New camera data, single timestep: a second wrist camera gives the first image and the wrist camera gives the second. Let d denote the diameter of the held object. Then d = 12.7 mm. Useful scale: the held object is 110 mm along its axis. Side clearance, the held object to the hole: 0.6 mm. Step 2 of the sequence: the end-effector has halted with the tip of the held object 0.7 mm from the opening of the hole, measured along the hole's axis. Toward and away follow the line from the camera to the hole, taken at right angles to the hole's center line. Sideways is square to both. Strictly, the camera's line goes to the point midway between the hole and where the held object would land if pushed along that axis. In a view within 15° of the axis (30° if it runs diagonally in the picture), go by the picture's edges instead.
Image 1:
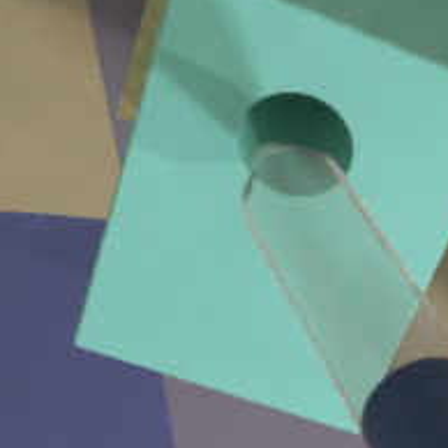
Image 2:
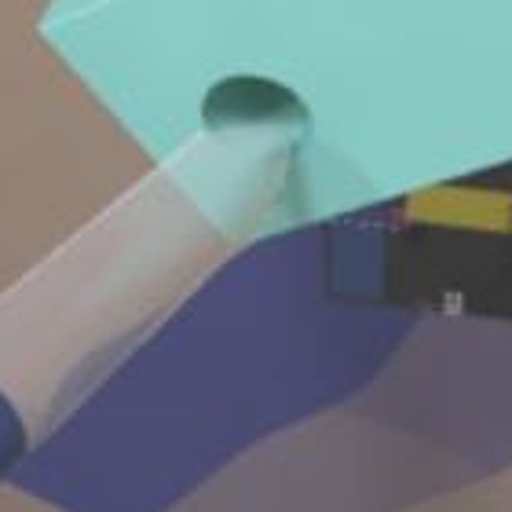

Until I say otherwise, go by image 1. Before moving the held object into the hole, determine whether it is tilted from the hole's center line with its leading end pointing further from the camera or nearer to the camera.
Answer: Further

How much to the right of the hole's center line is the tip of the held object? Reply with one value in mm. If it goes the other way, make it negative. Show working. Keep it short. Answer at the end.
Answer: Leading end at (268, 155), hole at (295, 145)
Gap along the axis ≈ 0.7 mm
Pushed straight in, it lands at (269, 152)
Its miss has a component of 25.3 px to the left
Scale that way ≈ 8.54 px/mm
Offset = 25.3 / 8.54 = 3.0 mm
Answer: -3.0

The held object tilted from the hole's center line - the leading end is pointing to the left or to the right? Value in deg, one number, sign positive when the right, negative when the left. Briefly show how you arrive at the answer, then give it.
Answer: Leading end at (268, 155)
50 mm back along its center line: (407, 385)
If it were straight, that would be at (226, 430)
The difference has a component of 170.8 px to the right
At about 10.34 px/mm, that's 170.8 / 10.34 = 16.5 mm
Its rear end leans asin(16.5 / 50) = 19° that way, so its leading end points to the left
Answer: -19

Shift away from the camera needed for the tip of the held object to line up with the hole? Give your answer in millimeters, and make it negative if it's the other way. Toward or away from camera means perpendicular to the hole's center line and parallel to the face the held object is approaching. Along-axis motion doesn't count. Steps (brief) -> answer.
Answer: Image 1: leading end at (268, 155), hole at (295, 145)
Image 2: leading end at (282, 132), hole at (257, 118)
Let g be the gap along the axis, d the offset away from image 1's camera, and s the offset to the right in image 1
s ≈ -3.0 mm
In image 1 it looks 1.7 mm out along the axis: 0.51 g + 0.86 d + 0.01 s = 1.7
In image 2 it looks 0.7 mm out along the axis: 0.69 g - 0.61 d - 0.39 s = 0.7
Solving: g = 0.7 mm, d = 1.6 mm
Answer: -1.6

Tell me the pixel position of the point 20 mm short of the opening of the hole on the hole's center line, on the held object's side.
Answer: (283, 241)

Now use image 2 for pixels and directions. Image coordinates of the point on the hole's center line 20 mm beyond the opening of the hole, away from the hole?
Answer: (218, 235)

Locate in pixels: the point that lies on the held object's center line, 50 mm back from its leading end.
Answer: (5, 380)

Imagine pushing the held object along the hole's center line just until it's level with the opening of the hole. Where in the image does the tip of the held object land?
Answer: (283, 128)

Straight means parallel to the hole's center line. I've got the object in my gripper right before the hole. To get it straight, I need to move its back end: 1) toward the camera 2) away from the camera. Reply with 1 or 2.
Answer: 2
